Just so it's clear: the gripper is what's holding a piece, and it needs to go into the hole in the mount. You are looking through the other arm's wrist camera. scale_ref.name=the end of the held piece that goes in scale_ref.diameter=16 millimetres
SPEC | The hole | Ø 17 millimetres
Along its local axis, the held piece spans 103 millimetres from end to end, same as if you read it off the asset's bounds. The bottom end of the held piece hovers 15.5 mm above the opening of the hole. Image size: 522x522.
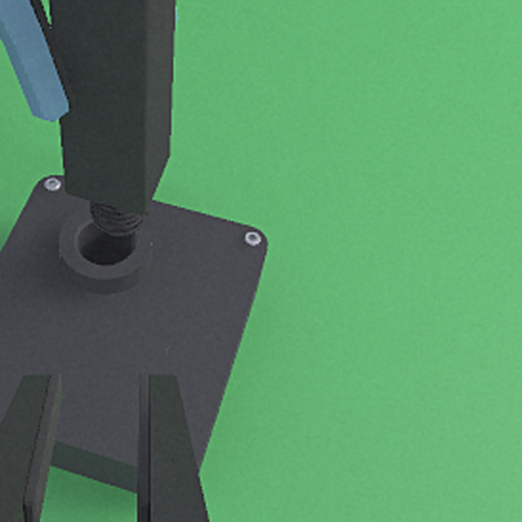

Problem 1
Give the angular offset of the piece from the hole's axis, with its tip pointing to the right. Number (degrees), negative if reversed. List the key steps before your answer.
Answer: Tip at [119, 214]
50 mm back along its center line: [116, 74]
If it were straight, that would be at [114, 66]
The difference has a component of 0.8 px to the right
At about 4.56 px/mm, that's 0.8 / 4.56 = 0.2 mm
Its upper end leans asin(0.2 / 50) = 0° that way
Answer: 0
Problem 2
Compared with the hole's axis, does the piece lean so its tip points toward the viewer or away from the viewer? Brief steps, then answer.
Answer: If it were straight, the piece would be seen about 39° from end-on
It's seen about 37° from end-on
Its upper end leans 39 - 37 = 2° toward the viewer, so its tip points away from the viewer
Answer: away
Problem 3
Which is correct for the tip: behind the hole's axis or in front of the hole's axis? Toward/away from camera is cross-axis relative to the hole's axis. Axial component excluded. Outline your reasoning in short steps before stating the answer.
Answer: Tip at [119, 214], hole at [105, 240]
Gap along the axis ≈ 15.5 mm
Pushed straight in, it lands at [120, 247]
Its miss has a component of 8.0 px toward the viewer
Scale that way ≈ 2.71 px/mm
Offset = 8.0 / 2.71 = 3.0 mm
Answer: in front
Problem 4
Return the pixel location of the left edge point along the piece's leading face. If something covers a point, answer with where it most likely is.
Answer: [93, 214]
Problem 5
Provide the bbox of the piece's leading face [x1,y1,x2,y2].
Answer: [93, 193, 145, 235]
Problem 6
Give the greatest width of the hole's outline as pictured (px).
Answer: 57
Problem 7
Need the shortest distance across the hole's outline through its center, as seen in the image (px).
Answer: 45
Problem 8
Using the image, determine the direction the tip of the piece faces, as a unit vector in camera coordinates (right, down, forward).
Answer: [-0.02, 0.42, 0.91]
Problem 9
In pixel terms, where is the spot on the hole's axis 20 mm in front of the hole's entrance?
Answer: [102, 195]
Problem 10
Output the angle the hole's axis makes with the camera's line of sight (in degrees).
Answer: 38
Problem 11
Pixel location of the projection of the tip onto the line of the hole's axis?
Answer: [103, 206]
